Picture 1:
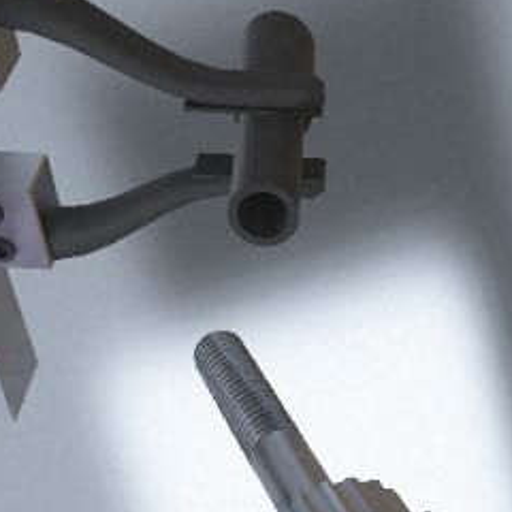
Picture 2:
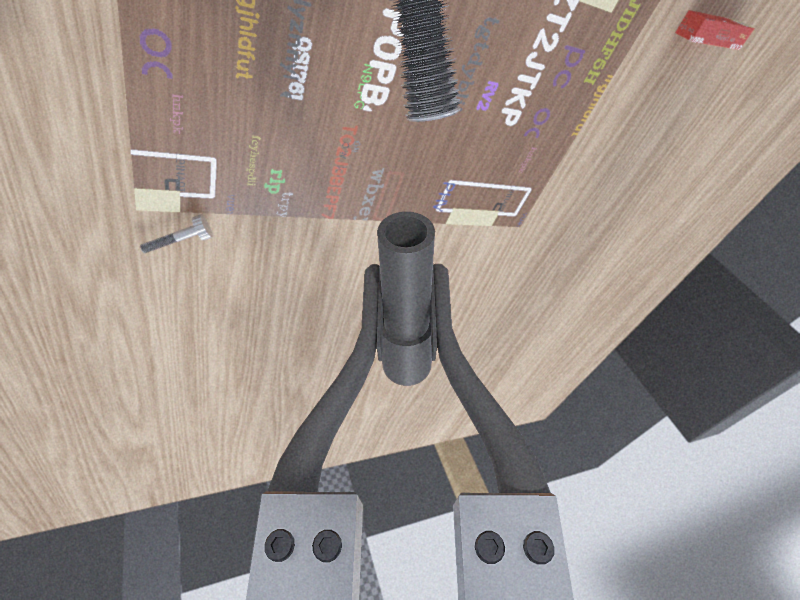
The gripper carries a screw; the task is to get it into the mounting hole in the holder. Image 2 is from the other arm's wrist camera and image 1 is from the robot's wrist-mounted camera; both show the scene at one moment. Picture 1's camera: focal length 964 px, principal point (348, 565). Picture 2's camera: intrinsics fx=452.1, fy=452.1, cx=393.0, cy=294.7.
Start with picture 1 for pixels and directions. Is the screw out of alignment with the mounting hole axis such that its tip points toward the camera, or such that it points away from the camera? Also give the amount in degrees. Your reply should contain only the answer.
away, 14 degrees

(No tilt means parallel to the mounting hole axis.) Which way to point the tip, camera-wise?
Toward the camera.

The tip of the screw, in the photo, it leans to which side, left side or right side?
left

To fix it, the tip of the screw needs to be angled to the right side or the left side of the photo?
It needs to be angled to the right side.

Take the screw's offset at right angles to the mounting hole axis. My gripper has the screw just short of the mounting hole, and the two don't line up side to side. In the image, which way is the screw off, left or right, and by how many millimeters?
Left, 4.7 mm

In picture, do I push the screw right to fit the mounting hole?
Yes

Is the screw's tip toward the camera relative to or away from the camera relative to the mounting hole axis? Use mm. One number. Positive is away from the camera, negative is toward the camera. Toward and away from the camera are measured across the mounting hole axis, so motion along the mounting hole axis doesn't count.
+4.8

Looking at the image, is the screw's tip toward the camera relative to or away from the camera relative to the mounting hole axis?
away
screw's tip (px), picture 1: (218, 353)
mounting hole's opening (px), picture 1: (263, 215)
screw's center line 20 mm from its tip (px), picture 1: (262, 427)
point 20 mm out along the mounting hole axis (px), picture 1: (256, 294)
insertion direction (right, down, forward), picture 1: [0.00, -0.81, 0.59]
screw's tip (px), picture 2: (433, 115)
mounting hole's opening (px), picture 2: (406, 231)
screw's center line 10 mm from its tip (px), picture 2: (423, 34)
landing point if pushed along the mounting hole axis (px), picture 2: (426, 251)
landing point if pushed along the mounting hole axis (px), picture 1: (231, 236)

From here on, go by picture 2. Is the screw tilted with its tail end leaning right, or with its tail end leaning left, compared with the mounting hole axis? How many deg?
left, 10 degrees

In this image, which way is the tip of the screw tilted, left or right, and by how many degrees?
Right, 10 degrees
